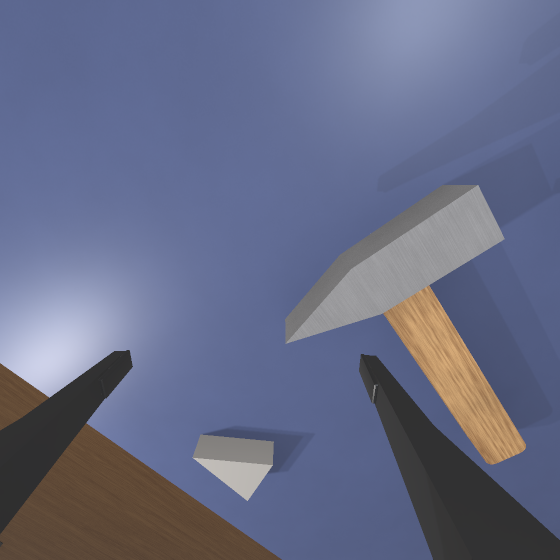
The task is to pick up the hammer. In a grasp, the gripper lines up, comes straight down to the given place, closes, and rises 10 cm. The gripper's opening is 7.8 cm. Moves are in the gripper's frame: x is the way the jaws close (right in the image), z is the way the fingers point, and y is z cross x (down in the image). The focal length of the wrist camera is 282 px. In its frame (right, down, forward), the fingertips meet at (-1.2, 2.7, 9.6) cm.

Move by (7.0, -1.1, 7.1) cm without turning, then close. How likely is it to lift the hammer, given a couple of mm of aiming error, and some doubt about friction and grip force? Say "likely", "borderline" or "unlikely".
borderline

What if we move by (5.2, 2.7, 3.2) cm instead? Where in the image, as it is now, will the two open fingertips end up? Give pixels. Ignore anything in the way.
(282, 369) and (446, 372)
